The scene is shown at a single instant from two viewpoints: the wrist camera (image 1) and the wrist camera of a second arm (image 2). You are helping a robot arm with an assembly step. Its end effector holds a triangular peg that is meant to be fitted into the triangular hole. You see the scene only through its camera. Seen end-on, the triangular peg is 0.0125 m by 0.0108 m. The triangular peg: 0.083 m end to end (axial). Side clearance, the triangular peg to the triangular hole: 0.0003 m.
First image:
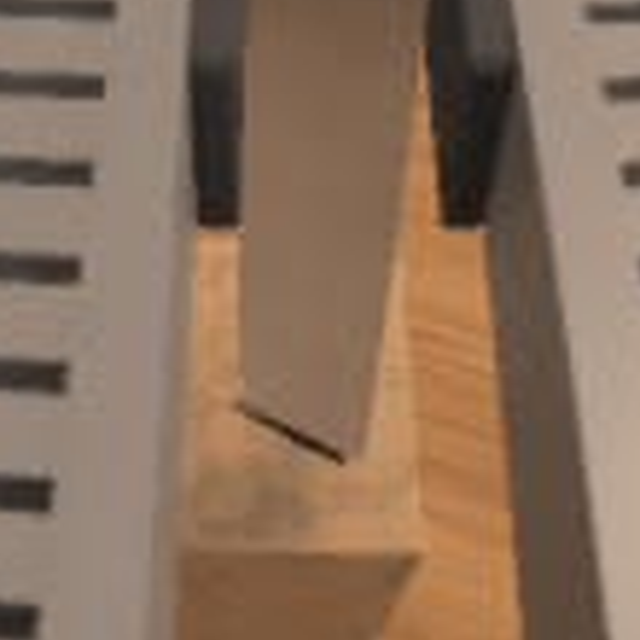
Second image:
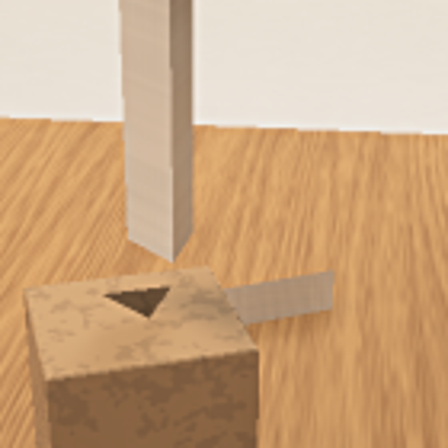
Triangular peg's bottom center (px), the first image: (321, 403)
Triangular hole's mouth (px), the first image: (304, 407)
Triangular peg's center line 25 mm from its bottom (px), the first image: (333, 251)
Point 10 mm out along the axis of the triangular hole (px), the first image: (316, 359)
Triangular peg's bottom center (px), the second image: (165, 244)
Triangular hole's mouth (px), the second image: (141, 299)
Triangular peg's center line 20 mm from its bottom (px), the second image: (163, 143)
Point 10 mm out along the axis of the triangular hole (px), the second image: (139, 249)
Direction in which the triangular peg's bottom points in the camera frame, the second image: [-0.01, 0.88, 0.47]
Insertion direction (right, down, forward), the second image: [0.00, 0.92, 0.40]
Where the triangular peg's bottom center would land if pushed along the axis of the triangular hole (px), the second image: (166, 295)
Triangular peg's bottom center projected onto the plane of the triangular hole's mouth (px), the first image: (308, 450)
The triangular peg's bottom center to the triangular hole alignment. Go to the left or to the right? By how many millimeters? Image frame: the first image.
1.4 mm left
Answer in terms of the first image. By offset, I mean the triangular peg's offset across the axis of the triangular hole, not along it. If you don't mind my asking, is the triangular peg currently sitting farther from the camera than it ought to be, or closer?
closer
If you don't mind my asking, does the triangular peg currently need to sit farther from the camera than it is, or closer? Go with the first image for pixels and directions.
farther
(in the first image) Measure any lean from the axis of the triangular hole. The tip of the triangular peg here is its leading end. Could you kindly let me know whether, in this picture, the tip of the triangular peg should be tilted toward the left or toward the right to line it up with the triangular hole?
The tip should be tilted toward the left.
